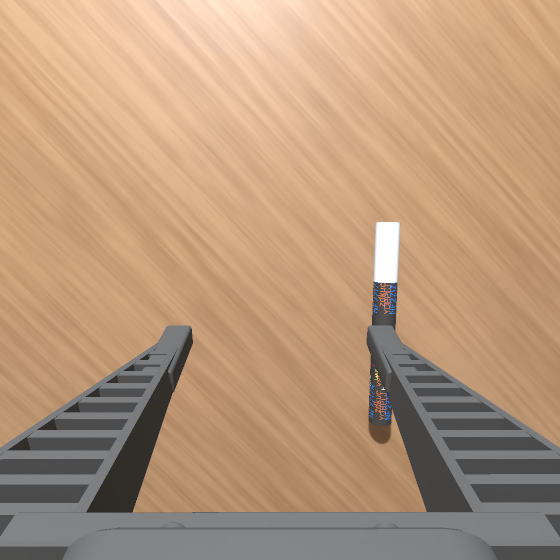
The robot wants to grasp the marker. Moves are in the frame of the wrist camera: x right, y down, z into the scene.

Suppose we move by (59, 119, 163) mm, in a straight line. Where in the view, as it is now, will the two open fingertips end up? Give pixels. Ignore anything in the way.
(313, 459) and (397, 459)

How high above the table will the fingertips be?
-14 mm

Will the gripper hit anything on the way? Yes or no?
Yes

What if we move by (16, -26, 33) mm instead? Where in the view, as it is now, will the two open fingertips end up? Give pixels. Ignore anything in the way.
(244, 268) and (386, 268)

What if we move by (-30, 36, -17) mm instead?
(90, 449) and (287, 449)
